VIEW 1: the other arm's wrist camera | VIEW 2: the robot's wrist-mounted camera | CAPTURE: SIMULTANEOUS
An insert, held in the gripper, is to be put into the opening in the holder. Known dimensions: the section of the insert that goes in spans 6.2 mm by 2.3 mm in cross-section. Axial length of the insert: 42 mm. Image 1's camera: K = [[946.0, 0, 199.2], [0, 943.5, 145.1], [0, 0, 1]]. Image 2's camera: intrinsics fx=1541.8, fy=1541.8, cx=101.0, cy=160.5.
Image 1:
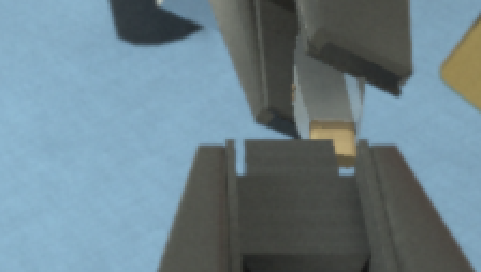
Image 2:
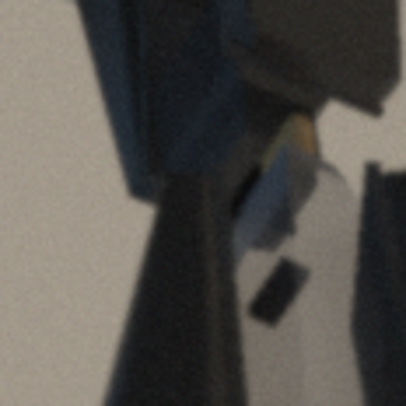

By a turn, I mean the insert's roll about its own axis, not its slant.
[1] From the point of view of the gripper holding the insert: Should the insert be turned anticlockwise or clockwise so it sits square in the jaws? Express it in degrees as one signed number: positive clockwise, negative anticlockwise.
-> -29
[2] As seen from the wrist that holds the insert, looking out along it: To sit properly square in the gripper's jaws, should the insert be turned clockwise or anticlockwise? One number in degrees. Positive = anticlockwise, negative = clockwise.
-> 29
